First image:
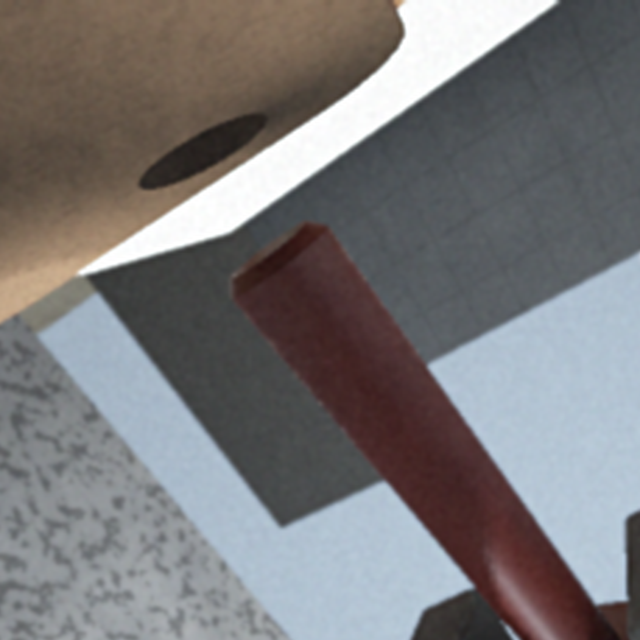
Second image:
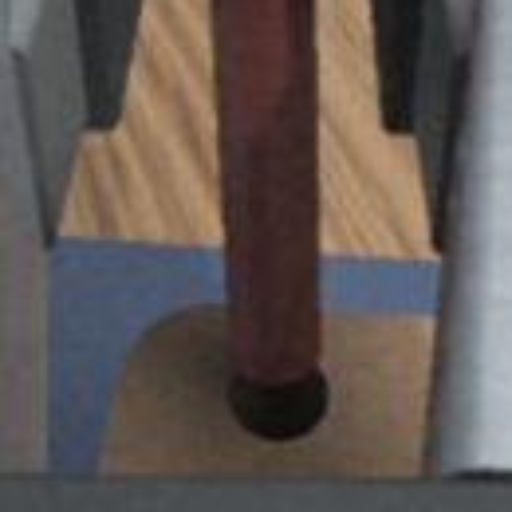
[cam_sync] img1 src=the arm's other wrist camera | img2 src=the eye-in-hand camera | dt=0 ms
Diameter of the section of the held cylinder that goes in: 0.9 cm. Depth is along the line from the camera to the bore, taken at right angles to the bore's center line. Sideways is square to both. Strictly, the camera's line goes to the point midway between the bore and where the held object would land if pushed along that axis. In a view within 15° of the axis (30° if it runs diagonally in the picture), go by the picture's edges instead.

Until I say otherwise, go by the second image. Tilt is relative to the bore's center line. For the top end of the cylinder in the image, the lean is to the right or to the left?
left
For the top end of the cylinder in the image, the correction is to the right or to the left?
right
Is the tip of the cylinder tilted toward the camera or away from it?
toward
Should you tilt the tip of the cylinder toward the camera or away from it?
away
